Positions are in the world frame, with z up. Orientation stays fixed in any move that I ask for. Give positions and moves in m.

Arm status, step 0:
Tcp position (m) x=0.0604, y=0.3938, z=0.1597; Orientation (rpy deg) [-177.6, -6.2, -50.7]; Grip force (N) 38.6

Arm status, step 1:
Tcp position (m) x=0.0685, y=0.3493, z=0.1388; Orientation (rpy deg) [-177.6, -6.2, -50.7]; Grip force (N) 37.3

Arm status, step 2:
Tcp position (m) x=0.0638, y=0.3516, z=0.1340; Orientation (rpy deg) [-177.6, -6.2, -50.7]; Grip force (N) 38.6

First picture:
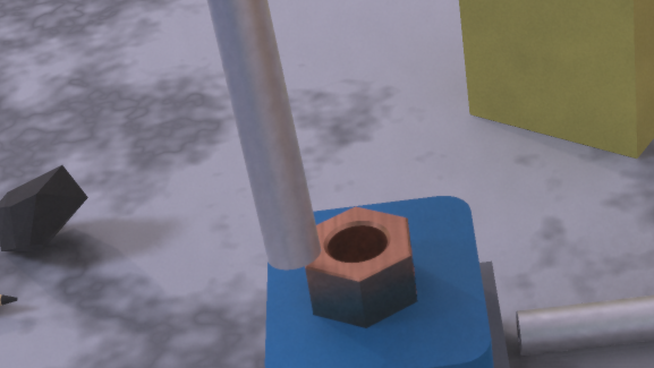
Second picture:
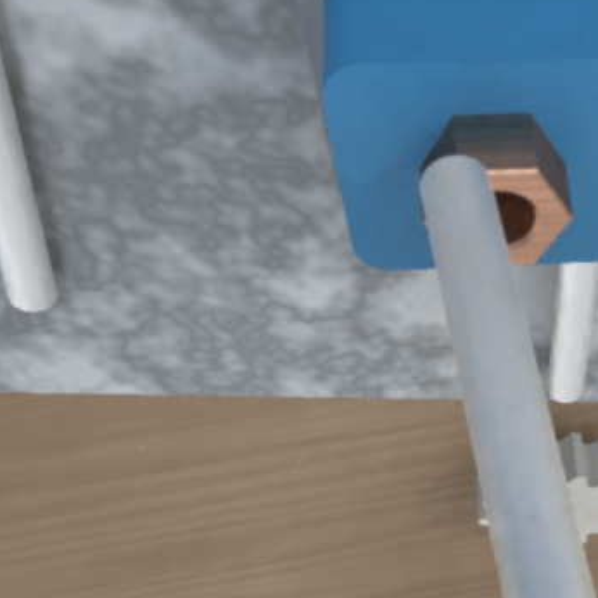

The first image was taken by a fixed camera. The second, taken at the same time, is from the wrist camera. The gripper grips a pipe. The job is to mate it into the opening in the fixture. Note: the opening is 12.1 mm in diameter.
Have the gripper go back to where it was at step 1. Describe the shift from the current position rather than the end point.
x=0.0047, y=-0.0023, z=0.0048
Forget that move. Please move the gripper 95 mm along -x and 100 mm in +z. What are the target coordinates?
x=-0.0312, y=0.3516, z=0.2340
